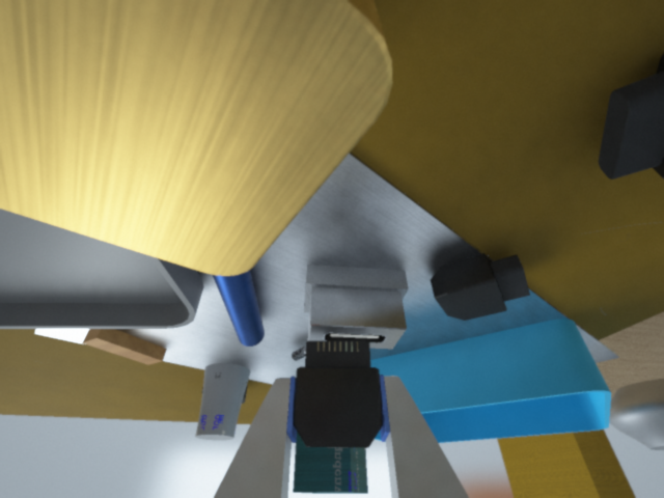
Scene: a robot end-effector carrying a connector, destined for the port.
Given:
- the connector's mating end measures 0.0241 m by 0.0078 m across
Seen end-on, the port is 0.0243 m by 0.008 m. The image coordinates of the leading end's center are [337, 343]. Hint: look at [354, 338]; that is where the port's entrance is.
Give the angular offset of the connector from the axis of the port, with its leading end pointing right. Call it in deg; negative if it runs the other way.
1
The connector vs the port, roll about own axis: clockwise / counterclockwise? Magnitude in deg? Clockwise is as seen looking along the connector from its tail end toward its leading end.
counterclockwise, 7 degrees
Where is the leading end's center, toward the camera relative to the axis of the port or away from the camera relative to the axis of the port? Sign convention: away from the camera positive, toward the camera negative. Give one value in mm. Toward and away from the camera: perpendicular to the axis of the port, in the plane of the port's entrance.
-3
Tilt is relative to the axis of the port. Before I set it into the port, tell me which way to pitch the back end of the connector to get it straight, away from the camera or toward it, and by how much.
Toward the camera by 6°
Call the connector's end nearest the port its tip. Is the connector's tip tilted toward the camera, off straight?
Yes.
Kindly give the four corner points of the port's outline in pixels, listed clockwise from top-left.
[325, 332], [387, 335], [382, 343], [323, 340]
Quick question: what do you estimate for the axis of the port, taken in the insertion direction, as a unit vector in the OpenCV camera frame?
[0.00, -0.78, 0.62]
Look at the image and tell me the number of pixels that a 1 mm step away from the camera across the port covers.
1.0
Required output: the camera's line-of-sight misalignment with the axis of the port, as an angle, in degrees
67 degrees
